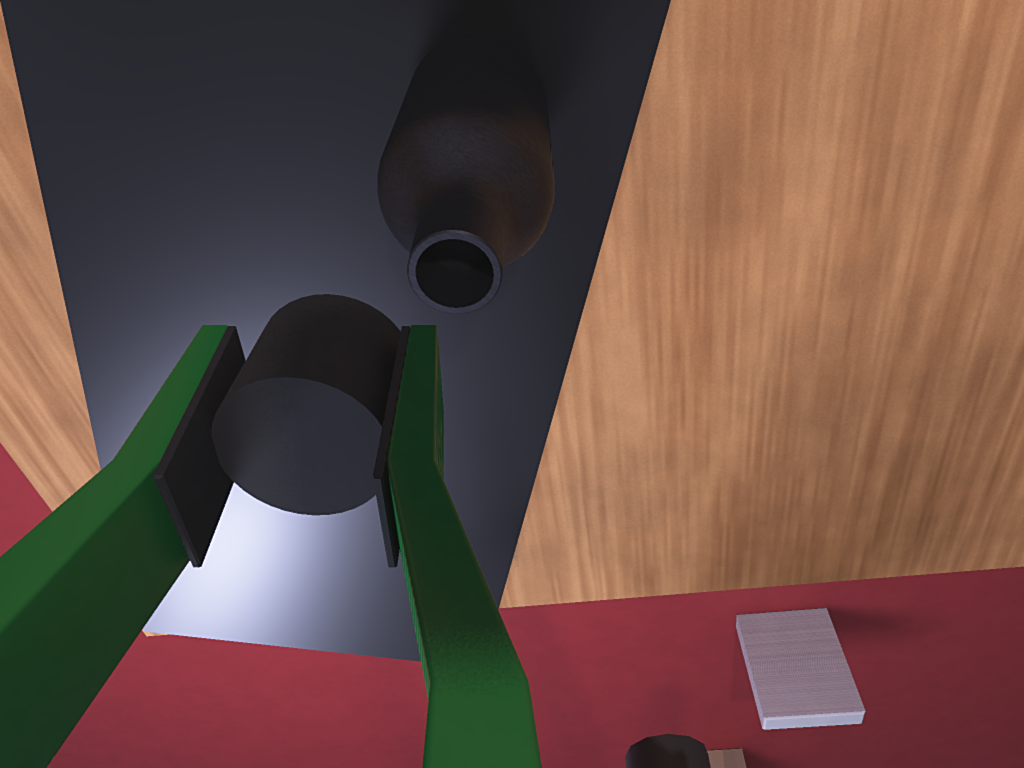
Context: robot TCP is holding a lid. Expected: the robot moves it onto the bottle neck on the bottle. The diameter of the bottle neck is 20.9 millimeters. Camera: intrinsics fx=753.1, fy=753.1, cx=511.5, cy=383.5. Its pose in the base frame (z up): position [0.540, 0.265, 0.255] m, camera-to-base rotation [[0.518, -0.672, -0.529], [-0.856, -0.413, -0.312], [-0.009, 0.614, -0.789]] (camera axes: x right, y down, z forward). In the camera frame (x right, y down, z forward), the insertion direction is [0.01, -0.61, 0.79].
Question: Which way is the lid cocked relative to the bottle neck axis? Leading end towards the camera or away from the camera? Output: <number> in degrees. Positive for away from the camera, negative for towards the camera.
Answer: 3
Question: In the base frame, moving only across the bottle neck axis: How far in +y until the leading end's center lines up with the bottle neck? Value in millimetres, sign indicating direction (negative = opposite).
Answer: -18.2
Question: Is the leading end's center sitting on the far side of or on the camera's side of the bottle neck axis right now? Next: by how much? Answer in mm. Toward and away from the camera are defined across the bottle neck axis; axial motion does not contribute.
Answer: 4.5 mm to the camera's side
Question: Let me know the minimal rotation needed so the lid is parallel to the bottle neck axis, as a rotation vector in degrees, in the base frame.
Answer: [2, -2, 0]
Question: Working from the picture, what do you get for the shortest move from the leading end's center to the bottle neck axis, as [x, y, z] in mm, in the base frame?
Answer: [0.4, -18.2, 0.0]
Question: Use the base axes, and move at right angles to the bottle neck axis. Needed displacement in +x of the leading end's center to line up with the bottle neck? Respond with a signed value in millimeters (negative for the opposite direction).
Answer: 0.4
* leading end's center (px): (337, 360)
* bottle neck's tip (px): (454, 274)
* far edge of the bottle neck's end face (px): (444, 311)
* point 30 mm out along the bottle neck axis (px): (443, 354)
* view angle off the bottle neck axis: 30°
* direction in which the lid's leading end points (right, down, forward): [0.02, -0.57, 0.82]
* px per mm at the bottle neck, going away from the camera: 4.0
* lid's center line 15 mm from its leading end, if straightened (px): (318, 419)
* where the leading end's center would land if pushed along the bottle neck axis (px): (378, 236)
